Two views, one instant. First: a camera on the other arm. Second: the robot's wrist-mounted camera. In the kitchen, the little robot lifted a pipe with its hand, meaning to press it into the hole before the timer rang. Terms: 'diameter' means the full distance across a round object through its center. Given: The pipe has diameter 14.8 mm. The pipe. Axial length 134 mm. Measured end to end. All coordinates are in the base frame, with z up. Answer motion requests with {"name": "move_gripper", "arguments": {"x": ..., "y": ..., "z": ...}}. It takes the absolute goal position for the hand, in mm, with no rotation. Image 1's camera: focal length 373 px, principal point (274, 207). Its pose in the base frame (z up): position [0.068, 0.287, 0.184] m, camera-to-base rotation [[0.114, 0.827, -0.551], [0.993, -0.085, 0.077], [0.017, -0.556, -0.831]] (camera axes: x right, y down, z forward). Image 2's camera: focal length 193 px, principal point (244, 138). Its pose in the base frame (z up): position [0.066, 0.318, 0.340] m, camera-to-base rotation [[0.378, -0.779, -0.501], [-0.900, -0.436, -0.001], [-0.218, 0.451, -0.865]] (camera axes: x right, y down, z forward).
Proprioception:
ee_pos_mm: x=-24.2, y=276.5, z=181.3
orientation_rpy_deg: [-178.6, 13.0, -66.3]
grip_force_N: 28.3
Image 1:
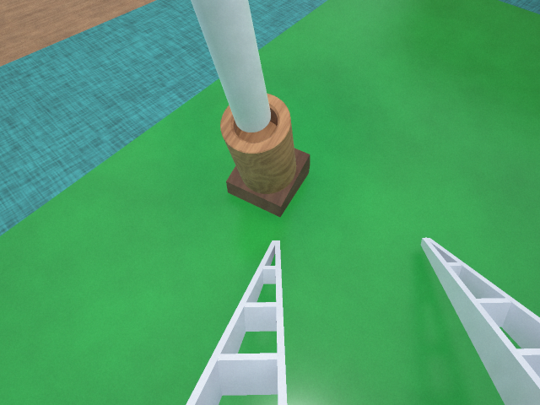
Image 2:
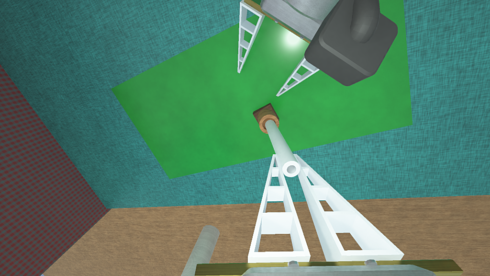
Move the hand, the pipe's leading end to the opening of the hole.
{"name": "move_gripper", "arguments": {"x": -26.5, "y": 277.5, "z": 176.5}}

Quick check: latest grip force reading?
28.3 N
